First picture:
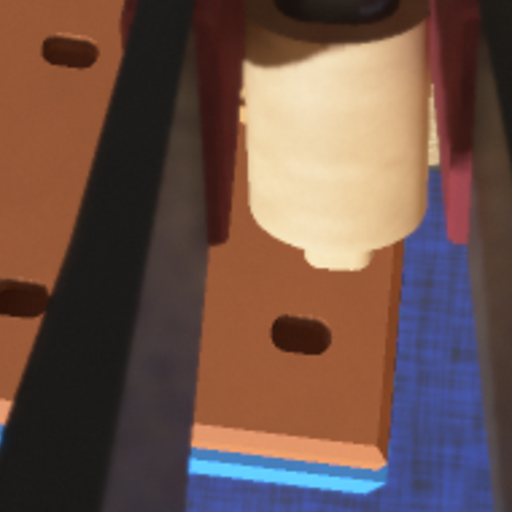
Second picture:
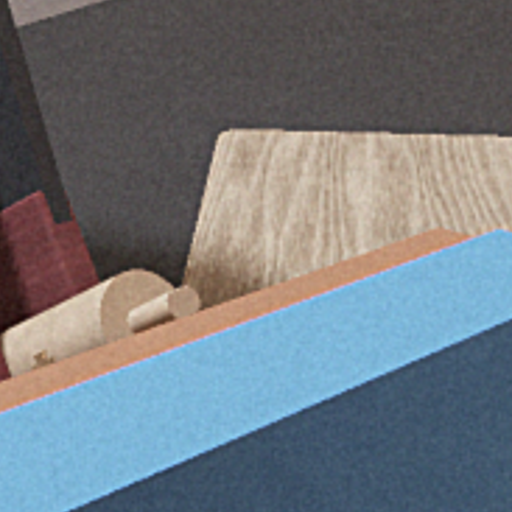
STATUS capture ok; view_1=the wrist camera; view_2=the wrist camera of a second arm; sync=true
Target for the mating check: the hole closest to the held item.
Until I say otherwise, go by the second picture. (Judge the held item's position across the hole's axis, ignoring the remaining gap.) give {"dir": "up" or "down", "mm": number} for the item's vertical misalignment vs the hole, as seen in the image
{"dir": "down", "mm": 2.2}
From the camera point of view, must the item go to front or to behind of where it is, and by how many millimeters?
To front, 1.4 mm
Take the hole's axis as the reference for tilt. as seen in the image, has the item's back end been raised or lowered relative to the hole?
it's been lowered.
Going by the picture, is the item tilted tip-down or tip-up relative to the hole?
tip-up
